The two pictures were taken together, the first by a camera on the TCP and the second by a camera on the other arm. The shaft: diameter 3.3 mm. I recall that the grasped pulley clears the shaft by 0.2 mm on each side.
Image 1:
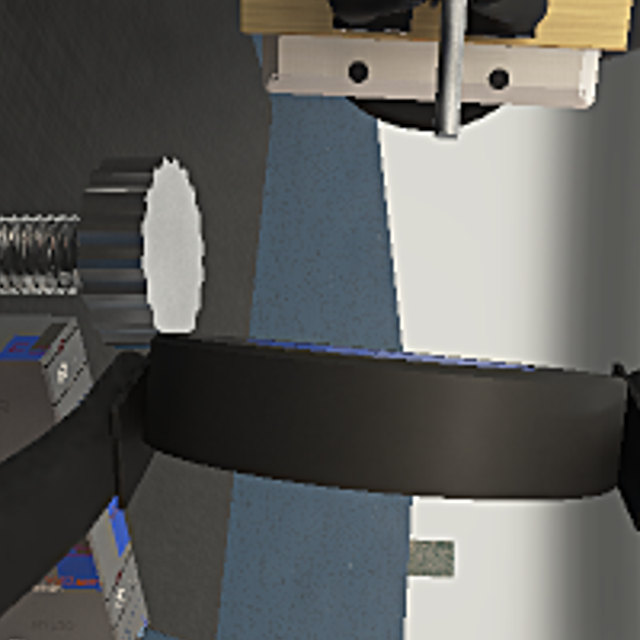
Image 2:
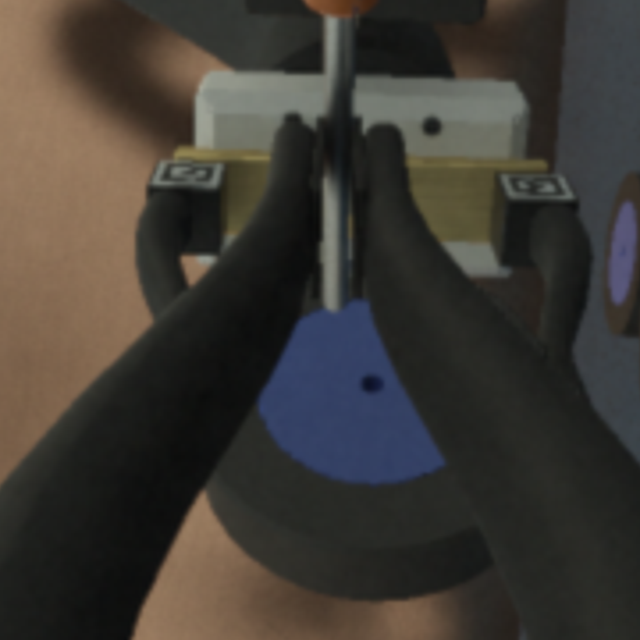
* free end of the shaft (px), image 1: (445, 136)
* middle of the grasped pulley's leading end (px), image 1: (388, 354)
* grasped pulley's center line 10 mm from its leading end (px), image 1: (380, 433)
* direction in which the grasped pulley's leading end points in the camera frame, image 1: [0.10, -0.99, -0.06]
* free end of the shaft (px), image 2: (336, 301)
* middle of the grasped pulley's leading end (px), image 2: (372, 383)
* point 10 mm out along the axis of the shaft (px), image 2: (335, 348)
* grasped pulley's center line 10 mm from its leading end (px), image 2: (372, 423)
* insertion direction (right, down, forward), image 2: [-0.01, -0.76, -0.65]
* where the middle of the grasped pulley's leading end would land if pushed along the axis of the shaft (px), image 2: (379, 255)
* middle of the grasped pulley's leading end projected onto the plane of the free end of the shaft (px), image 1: (402, 116)

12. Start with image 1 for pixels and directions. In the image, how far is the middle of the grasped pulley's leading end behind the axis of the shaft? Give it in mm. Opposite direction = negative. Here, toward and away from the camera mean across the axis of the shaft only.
-8.7

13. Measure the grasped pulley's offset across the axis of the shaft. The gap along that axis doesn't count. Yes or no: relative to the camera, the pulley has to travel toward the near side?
No

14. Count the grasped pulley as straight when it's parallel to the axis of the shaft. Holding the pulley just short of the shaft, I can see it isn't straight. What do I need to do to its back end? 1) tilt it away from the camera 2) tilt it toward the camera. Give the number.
2

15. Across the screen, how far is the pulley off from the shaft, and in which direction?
5.7 mm to the left
